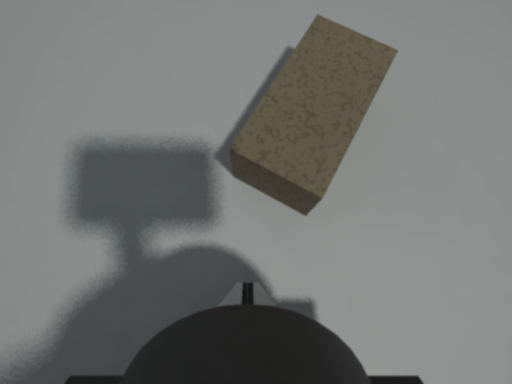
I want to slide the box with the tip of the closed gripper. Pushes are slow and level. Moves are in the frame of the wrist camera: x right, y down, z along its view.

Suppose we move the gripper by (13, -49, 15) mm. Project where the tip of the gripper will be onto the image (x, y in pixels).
(275, 180)

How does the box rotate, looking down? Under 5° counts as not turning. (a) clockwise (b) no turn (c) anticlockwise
b
